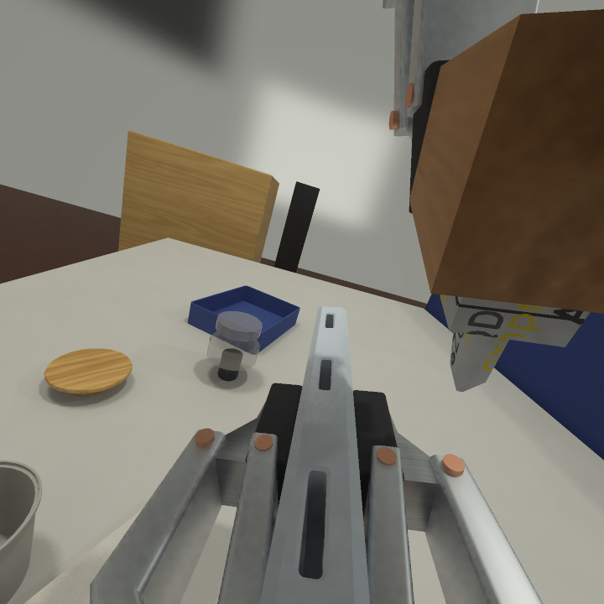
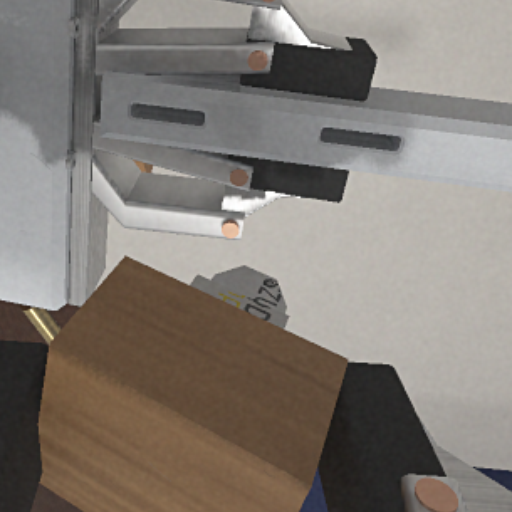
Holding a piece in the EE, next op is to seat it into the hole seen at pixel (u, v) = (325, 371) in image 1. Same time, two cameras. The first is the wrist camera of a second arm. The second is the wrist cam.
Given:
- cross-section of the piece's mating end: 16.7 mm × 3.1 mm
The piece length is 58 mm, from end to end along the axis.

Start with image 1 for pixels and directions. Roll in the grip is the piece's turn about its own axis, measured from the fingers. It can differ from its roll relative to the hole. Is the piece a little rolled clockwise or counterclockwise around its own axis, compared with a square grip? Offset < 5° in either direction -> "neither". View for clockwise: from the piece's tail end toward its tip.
clockwise

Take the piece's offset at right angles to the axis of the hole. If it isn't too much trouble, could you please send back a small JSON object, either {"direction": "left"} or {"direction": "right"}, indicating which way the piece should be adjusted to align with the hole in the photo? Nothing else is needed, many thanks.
{"direction": "left"}

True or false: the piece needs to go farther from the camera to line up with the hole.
True

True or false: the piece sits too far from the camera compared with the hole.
False

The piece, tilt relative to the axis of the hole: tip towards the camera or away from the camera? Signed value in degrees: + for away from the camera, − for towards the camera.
+16

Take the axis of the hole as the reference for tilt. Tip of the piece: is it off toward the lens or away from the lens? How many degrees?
Away from the lens, 16°

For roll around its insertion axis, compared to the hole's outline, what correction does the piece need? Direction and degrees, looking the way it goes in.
Counterclockwise 7°

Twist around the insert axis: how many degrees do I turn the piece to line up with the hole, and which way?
7°, counterclockwise

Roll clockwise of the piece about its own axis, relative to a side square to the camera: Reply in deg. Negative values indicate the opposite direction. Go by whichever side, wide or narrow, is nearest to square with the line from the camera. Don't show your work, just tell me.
-26

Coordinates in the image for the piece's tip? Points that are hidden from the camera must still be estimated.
(456, 377)

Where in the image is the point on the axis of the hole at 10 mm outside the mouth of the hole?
(327, 343)

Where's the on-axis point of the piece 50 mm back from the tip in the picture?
(571, 124)

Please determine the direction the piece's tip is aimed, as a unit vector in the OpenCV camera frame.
[0.01, 0.82, 0.57]

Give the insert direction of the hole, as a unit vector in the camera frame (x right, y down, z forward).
[-0.03, 0.95, 0.31]

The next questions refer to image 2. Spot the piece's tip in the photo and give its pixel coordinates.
(259, 274)

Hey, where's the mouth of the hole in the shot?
(360, 140)

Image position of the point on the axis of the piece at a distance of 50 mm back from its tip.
(170, 440)

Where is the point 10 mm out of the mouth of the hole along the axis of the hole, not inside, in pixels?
(369, 157)

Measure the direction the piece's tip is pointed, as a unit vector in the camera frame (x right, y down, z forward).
[0.44, -0.35, 0.83]

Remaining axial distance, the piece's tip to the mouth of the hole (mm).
12.8 mm

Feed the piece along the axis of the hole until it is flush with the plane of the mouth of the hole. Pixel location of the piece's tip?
(258, 244)

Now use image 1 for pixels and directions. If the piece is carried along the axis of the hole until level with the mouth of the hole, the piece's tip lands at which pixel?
(446, 421)

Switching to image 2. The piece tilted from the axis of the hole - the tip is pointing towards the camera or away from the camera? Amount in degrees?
away, 6°
